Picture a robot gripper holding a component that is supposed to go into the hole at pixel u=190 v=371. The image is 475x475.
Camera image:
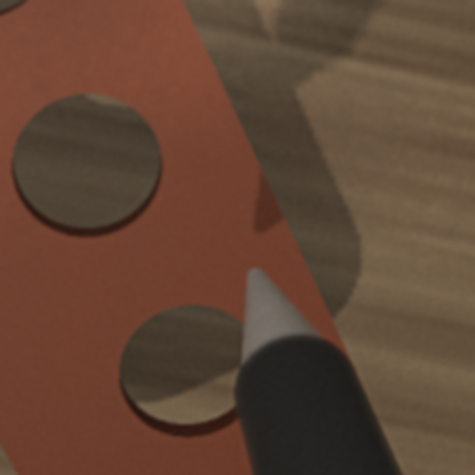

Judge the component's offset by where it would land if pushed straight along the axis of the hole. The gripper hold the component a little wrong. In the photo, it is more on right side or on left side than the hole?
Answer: Right side

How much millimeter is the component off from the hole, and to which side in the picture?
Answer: 9.5 mm to the right

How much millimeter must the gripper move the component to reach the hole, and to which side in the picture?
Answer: 9.5 mm to the left

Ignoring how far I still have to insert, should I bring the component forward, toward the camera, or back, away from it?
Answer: I should bring it back.

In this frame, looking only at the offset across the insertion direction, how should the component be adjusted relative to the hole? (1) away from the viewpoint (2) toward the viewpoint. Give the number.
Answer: 1
